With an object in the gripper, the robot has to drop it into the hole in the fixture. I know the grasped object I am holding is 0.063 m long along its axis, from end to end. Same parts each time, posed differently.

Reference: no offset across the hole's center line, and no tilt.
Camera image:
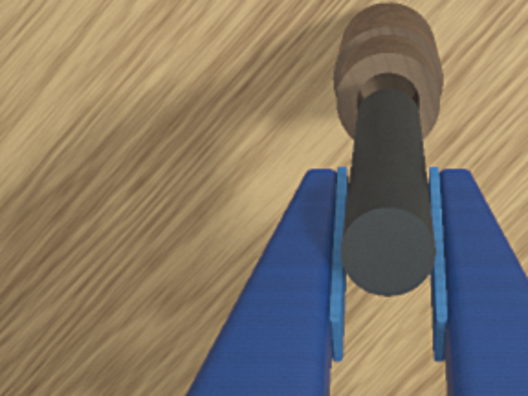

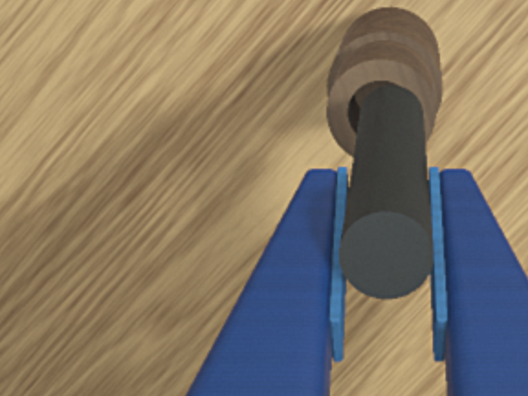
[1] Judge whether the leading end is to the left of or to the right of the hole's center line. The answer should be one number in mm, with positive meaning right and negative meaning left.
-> 2.3
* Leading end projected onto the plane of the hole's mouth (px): (391, 114)

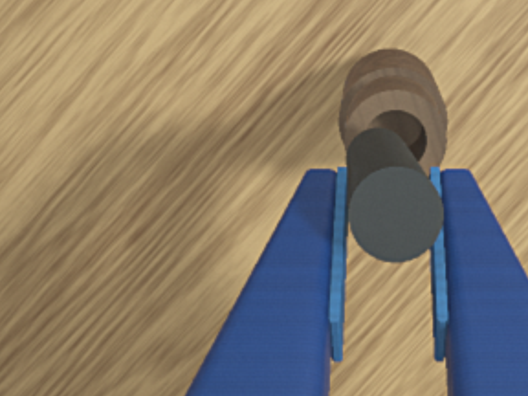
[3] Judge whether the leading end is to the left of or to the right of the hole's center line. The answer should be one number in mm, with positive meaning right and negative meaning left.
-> -4.3
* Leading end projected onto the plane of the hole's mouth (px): (377, 144)

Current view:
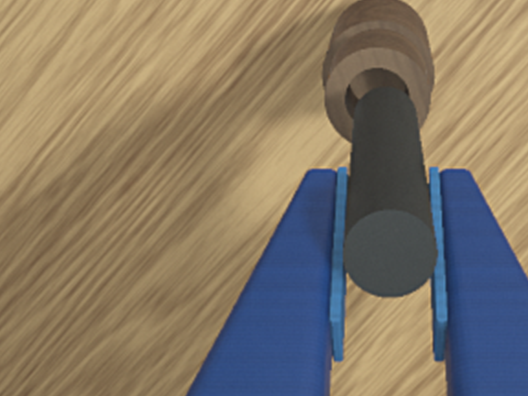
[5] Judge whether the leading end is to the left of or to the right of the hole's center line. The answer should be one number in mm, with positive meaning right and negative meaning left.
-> 1.8
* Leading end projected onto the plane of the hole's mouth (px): (385, 107)

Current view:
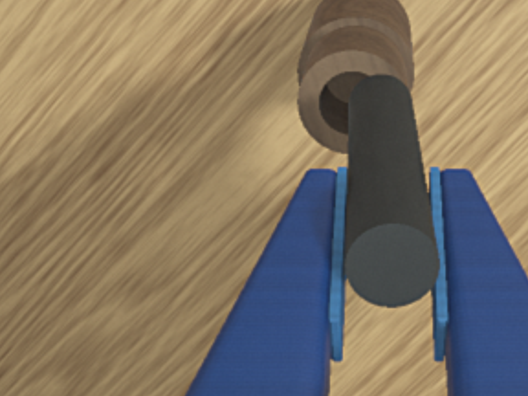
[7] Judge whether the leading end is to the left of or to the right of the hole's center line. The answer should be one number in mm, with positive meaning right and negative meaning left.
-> 6.0
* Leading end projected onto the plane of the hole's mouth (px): (380, 103)

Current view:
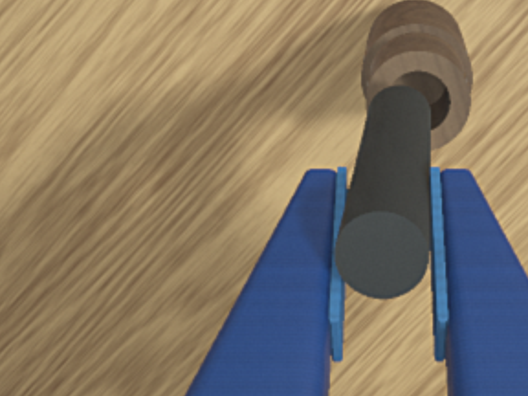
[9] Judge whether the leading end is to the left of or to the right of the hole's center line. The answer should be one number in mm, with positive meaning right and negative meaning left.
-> -4.1
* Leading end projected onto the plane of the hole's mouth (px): (399, 103)

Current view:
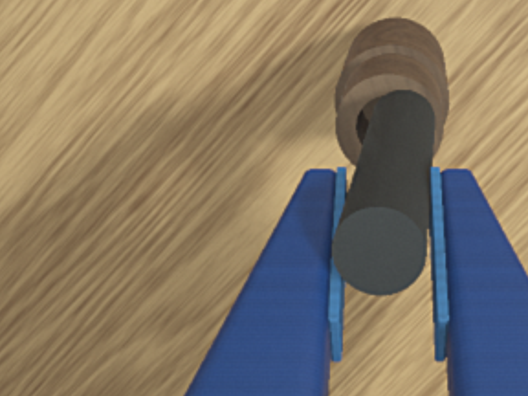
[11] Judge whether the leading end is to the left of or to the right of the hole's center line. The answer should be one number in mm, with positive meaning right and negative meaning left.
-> 2.9
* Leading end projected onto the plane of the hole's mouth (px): (403, 116)

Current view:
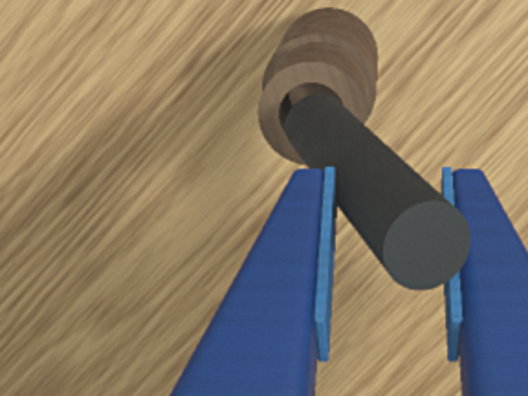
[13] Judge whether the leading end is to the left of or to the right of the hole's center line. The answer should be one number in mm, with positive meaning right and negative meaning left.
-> 1.6
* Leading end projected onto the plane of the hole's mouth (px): (318, 116)
